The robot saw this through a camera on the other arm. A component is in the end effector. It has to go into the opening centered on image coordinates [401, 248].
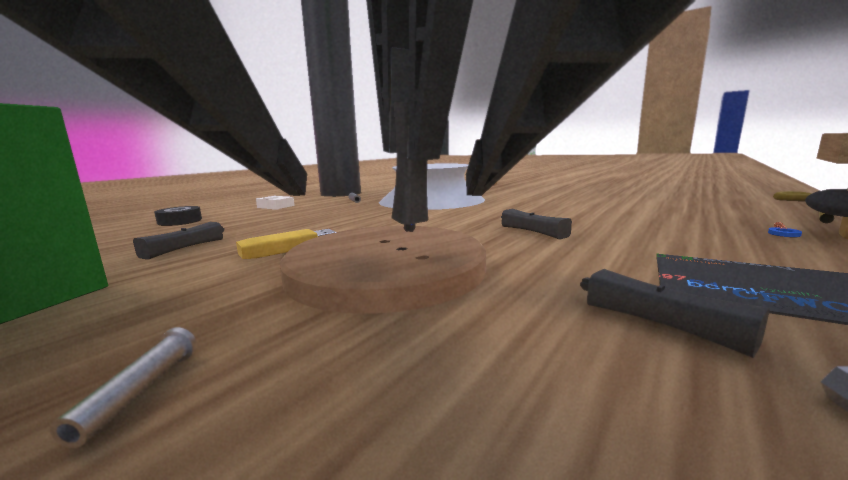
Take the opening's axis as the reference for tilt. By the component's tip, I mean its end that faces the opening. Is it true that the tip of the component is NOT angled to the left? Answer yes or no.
no
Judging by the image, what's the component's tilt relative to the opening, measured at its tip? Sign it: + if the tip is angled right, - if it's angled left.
-4°
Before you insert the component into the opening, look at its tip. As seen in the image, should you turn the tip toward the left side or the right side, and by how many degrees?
The right side, 4 degrees
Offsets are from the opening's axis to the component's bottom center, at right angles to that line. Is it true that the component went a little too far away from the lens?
No
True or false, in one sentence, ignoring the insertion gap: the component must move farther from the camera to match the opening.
True, it must move farther from the camera.
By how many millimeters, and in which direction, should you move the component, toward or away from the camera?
13.0 mm away from the camera
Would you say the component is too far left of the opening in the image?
No
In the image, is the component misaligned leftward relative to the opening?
No
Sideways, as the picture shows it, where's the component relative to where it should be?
Too far right
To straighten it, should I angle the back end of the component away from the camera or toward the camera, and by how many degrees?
Away from the camera, 8 degrees
